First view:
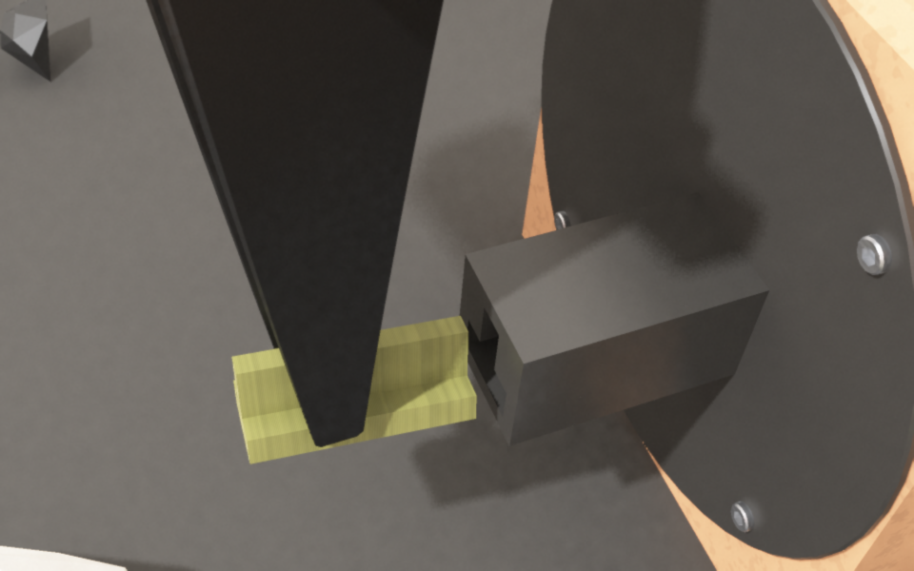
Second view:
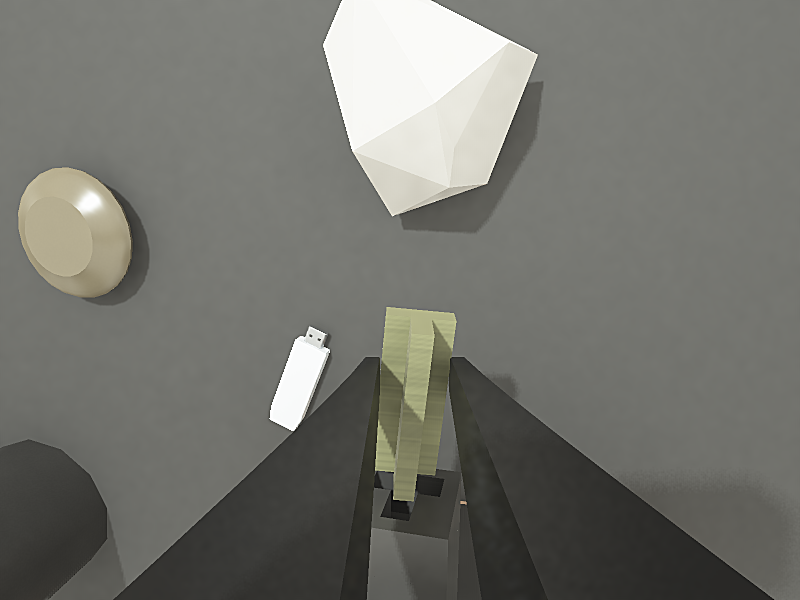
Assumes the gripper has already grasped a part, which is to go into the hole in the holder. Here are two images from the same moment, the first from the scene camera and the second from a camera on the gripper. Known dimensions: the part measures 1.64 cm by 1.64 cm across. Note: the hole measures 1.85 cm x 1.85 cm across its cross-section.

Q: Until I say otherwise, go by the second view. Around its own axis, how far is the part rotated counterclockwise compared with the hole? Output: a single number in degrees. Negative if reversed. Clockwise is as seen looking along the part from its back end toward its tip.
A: 13
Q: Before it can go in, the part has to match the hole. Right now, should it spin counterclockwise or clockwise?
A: clockwise
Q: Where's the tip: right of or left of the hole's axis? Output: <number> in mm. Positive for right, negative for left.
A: 0.1
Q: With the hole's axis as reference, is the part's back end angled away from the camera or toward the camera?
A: Toward
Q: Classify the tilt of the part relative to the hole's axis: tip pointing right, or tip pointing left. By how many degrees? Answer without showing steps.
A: Left, 6°
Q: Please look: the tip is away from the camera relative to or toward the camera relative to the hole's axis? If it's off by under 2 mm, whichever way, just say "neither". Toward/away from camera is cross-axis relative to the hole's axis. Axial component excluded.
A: neither
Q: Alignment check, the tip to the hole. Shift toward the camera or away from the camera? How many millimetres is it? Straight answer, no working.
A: Away, 0.1 mm
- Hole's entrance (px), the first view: [487, 351]
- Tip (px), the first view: [463, 357]
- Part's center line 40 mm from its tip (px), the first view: [249, 397]
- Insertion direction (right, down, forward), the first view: [0.93, -0.25, 0.28]
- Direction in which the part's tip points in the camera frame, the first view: [0.96, -0.17, 0.23]
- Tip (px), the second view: [403, 478]
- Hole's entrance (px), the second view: [402, 495]
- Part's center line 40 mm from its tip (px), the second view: [420, 329]
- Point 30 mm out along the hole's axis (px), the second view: [403, 385]
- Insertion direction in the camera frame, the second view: [0.00, 0.97, 0.26]
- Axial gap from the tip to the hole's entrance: 4.8 mm
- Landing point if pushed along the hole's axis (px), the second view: [403, 495]
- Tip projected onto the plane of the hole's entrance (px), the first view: [487, 350]
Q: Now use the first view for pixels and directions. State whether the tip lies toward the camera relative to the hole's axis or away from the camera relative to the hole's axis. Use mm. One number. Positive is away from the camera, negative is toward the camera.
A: -0.1
